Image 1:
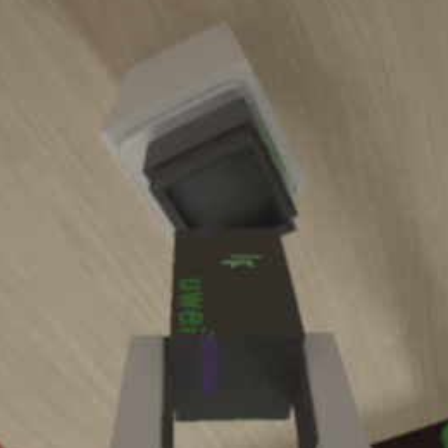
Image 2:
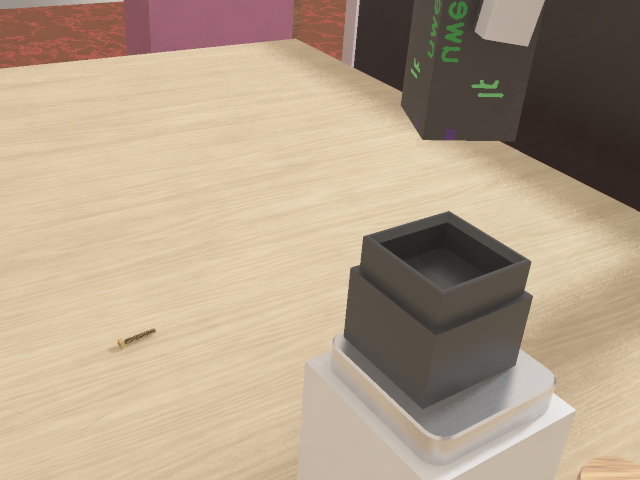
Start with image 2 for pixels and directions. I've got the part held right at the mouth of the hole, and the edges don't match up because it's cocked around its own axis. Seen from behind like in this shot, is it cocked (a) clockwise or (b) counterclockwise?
a

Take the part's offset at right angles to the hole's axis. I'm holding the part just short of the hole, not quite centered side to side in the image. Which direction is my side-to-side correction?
Rightward.

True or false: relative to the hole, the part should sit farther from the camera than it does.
True

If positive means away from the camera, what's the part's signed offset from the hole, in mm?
-4 mm
